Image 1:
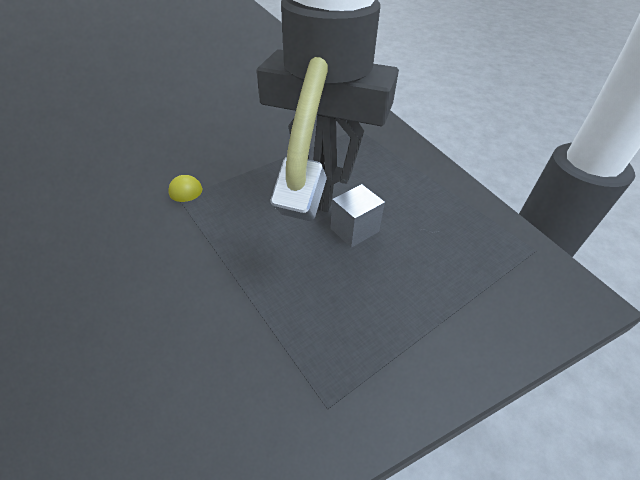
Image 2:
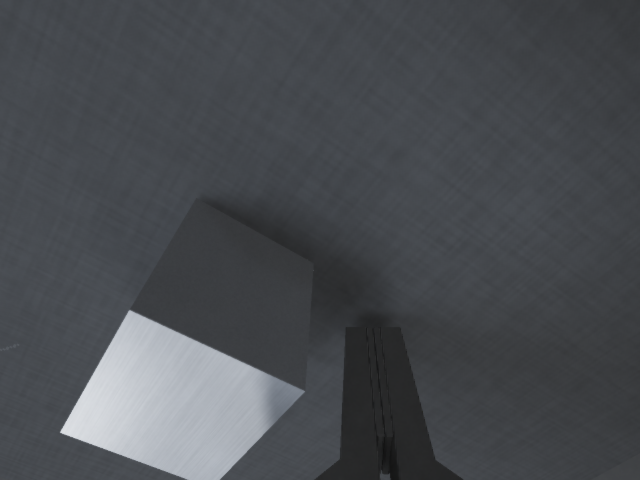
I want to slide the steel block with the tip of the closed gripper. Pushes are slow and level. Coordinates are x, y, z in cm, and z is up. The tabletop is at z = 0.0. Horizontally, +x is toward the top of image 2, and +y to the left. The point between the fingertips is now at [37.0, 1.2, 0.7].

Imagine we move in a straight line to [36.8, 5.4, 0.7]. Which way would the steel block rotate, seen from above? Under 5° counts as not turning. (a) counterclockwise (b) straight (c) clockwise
c

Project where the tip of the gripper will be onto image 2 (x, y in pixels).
[219, 347]

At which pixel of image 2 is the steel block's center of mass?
[203, 336]

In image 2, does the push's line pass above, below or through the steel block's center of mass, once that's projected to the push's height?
Below it
